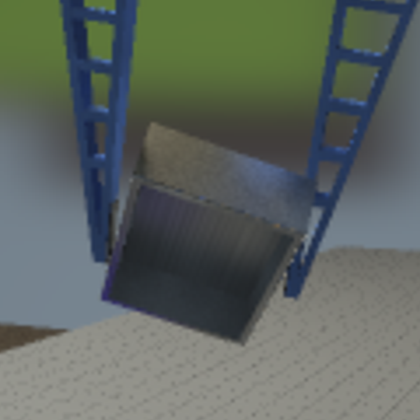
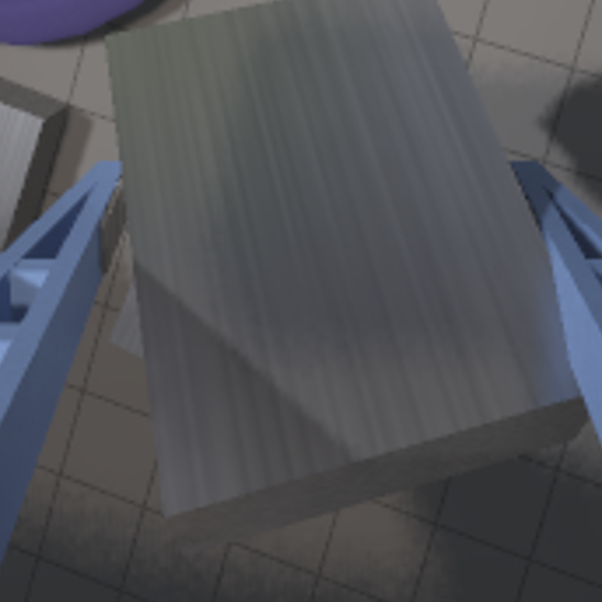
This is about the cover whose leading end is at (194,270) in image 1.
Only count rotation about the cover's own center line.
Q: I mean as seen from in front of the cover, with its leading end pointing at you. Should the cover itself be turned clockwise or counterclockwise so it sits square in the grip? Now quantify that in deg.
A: Counterclockwise, 14°

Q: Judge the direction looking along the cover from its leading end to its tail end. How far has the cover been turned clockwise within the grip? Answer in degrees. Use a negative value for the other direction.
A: 14

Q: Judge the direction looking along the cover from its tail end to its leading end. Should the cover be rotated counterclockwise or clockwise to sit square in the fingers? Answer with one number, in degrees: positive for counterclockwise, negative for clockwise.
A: -14
